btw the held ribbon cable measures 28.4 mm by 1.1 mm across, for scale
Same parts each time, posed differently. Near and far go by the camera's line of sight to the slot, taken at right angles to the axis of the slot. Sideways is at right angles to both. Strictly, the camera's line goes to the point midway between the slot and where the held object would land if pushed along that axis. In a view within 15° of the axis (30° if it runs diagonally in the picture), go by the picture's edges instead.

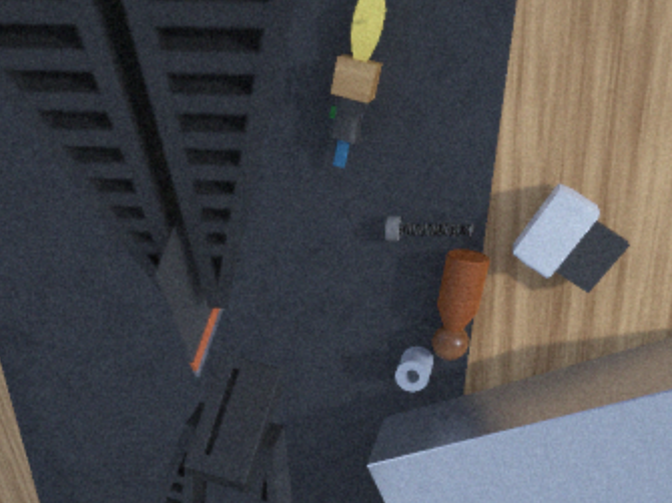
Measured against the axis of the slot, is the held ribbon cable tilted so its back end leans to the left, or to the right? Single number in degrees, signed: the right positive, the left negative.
1

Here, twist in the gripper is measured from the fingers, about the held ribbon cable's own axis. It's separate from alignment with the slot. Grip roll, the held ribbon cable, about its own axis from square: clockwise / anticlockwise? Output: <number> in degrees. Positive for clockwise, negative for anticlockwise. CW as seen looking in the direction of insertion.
15

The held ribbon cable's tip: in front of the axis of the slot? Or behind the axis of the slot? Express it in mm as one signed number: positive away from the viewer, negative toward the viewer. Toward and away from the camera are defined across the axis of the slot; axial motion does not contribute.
15.5

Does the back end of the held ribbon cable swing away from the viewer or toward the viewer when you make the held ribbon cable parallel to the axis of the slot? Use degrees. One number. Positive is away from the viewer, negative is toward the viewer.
1
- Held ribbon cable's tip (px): (213, 331)

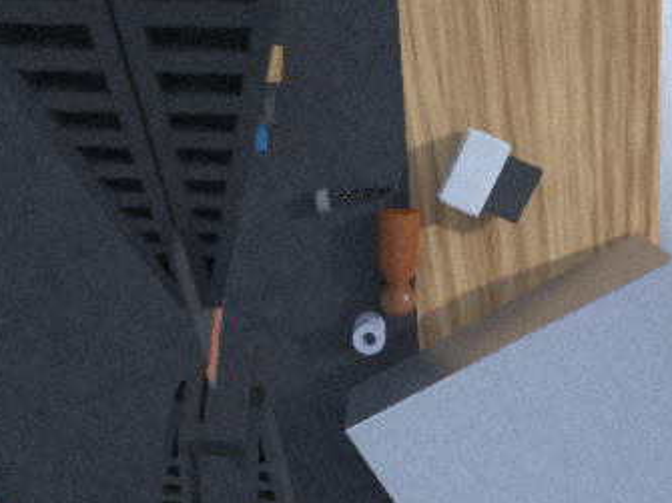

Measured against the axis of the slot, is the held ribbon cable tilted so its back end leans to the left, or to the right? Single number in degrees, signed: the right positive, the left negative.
-1

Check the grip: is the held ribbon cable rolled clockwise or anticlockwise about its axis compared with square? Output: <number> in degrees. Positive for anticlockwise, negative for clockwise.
0

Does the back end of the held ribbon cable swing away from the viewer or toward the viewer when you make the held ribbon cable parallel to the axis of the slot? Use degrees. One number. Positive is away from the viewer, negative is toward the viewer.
-4
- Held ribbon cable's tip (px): (217, 342)

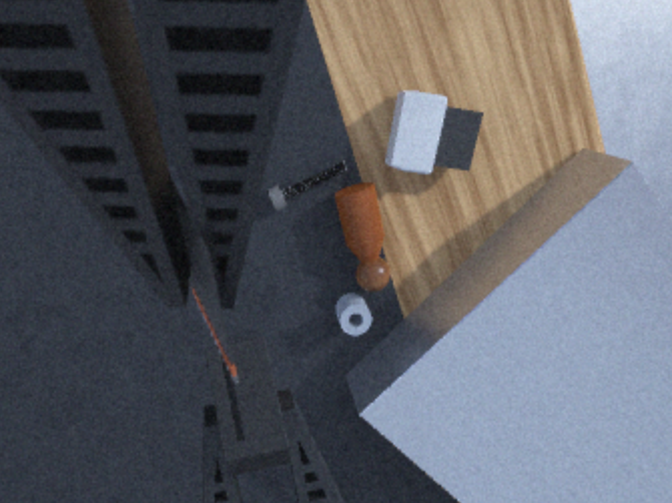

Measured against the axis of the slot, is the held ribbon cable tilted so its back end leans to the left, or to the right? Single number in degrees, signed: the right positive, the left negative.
2

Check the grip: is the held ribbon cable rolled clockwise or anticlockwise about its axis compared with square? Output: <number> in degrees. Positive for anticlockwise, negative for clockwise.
27

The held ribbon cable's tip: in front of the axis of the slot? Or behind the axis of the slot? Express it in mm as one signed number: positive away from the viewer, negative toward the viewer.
7.3

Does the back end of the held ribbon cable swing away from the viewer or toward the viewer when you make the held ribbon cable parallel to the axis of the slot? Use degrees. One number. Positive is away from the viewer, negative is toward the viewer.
-3
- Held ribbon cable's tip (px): (217, 342)

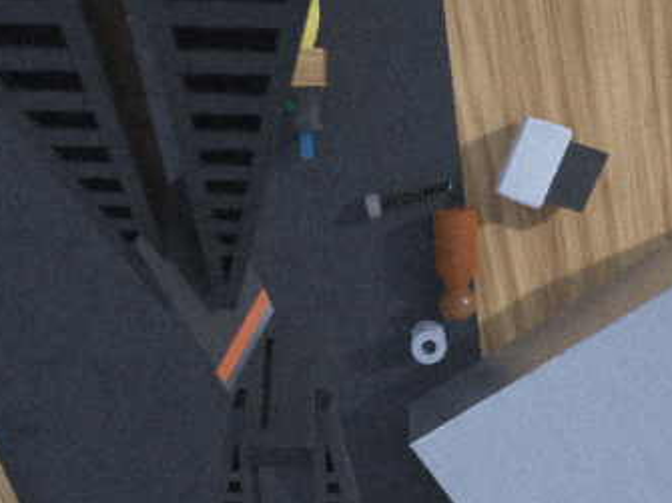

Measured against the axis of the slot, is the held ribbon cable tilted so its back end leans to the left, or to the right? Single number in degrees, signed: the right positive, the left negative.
-9

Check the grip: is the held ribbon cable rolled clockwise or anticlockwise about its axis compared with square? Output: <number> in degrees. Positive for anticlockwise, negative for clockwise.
-23

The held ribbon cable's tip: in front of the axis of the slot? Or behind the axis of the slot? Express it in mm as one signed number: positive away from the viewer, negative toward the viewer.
5.8

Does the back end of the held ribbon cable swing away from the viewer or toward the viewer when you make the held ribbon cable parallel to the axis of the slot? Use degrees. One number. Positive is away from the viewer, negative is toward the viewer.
-7
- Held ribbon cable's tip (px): (250, 349)
